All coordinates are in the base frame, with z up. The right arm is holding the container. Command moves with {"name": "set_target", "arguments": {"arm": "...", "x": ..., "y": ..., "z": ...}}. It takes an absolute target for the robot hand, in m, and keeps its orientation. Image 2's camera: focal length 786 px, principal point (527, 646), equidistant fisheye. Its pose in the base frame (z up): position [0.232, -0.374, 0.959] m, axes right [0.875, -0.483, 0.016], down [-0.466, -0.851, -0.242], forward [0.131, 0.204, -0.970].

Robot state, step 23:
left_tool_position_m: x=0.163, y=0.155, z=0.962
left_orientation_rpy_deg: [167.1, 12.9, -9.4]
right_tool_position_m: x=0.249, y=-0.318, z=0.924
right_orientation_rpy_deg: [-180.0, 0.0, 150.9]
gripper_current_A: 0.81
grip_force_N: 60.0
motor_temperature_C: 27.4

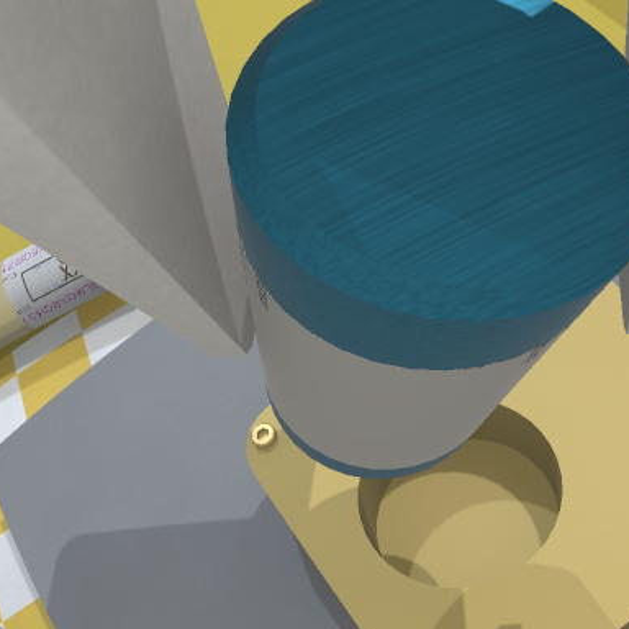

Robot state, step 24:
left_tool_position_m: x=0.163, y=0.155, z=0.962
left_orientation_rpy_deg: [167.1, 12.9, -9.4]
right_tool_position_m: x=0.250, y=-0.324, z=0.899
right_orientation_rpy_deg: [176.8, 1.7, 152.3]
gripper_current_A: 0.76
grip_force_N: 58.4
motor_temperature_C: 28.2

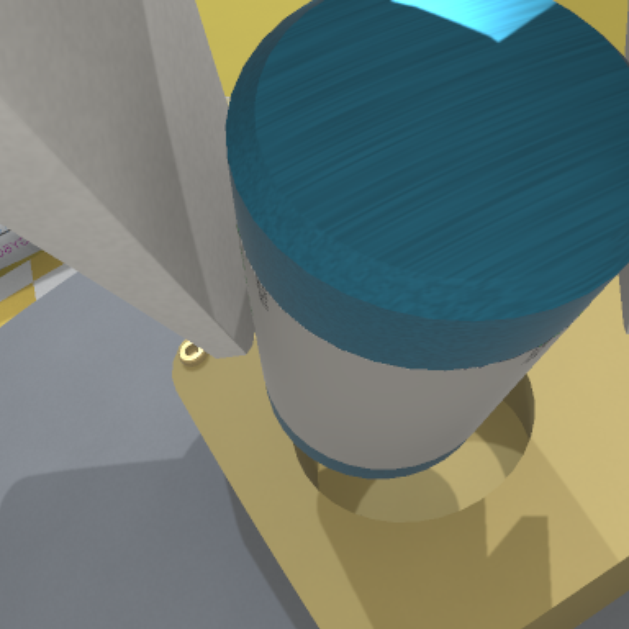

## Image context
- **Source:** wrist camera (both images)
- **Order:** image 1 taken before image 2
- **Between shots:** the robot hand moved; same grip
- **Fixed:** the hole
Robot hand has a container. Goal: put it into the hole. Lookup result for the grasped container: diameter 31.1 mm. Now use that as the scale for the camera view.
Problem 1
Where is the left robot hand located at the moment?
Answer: x=0.163, y=0.155, z=0.962
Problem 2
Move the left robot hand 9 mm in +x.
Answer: {"name": "set_target", "arguments": {"arm": "left", "x": 0.172, "y": 0.155, "z": 0.962}}
